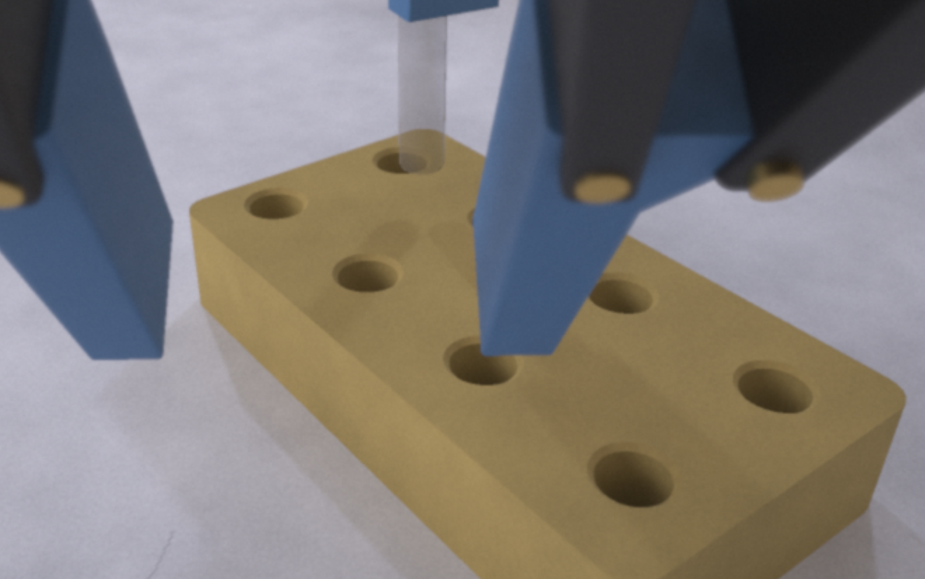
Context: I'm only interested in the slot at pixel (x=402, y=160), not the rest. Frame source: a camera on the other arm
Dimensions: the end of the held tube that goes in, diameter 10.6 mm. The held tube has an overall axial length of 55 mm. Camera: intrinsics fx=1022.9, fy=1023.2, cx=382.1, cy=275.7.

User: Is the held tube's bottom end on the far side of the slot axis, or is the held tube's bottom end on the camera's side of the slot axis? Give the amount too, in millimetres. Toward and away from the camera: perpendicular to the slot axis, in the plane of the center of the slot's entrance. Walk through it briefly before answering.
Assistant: Tip at [421, 165], slot at [402, 160]
Gap along the axis ≈ 9.7 mm
Pushed straight in, it lands at [421, 201]
Its miss has a component of 41.5 px towards the camera
Scale that way ≈ 1.9 px/mm
Offset = 41.5 / 1.9 = 21.8 mm
Final answer: 21.8 mm to the camera's side
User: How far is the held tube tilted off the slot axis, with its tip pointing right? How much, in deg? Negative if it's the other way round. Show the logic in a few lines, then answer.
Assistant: Tip at [421, 165]
30 mm back along its center line: [422, 42]
If it were straight, that would be at [423, 42]
The difference has a component of 1.5 px left
At about 4.58 px/mm, that's 1.5 / 4.58 = 0.3 mm
Its top leans asin(0.3 / 30) = 1° that way, so its tip points right
Final answer: 1
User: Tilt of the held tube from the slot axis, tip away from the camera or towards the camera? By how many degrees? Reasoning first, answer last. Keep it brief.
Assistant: If it were straight, the held tube would be seen about 63° from end-on
It's seen about 63° from end-on
Its top leans 63 - 63 = 0°
Final answer: 0°
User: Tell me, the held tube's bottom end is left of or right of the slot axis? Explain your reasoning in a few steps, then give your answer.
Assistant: Tip at [421, 165], slot at [402, 160]
Gap along the axis ≈ 9.7 mm
Pushed straight in, it lands at [421, 201]
Its miss has a component of 19.7 px right
Scale that way ≈ 4.02 px/mm
Offset = 19.7 / 4.02 = 4.9 mm
Final answer: right
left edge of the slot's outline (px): [376, 159]
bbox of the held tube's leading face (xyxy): [401, 156, 442, 174]
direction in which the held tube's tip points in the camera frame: [0.02, 0.84, 0.54]
